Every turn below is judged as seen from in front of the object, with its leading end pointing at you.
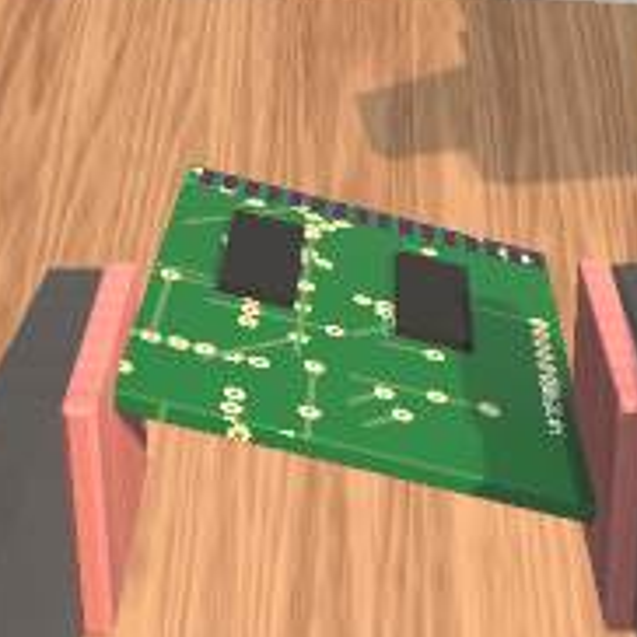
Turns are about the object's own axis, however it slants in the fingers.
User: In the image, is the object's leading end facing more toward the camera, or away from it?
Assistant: Away
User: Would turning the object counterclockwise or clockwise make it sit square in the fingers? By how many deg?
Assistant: 15 degrees clockwise
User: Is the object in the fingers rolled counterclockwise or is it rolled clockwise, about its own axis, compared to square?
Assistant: Counterclockwise
